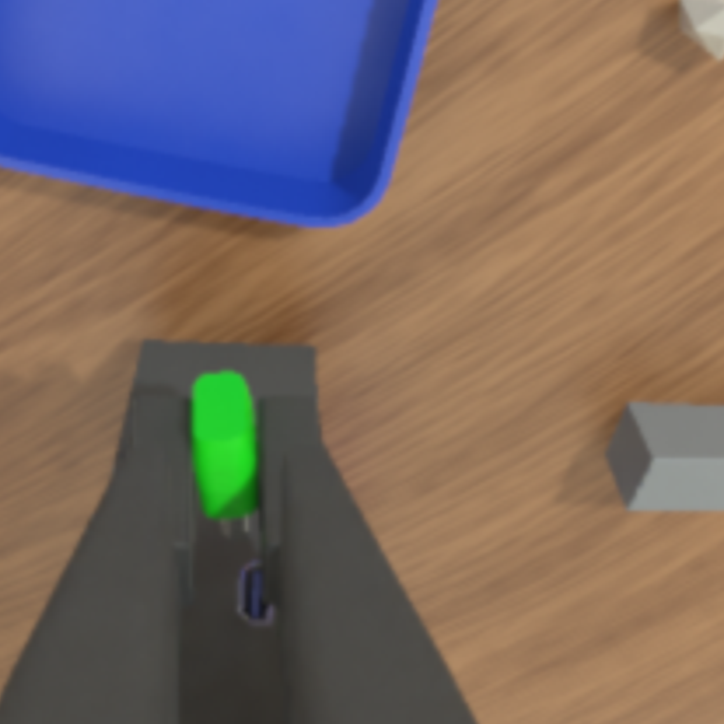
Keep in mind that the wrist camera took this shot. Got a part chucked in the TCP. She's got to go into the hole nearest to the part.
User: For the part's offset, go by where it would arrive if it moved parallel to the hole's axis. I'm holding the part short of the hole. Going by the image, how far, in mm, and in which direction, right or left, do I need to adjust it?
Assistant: 3.8 mm, right
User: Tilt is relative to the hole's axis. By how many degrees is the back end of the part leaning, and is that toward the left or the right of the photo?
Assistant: 5°, toward the left.
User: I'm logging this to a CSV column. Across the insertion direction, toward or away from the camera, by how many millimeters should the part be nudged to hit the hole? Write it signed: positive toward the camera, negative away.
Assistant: 5.3
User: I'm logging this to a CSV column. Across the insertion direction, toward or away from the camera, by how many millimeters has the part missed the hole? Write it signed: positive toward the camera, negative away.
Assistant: -5.3
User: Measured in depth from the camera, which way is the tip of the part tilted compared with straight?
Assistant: Away from the camera
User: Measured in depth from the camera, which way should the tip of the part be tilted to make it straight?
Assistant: Toward the camera
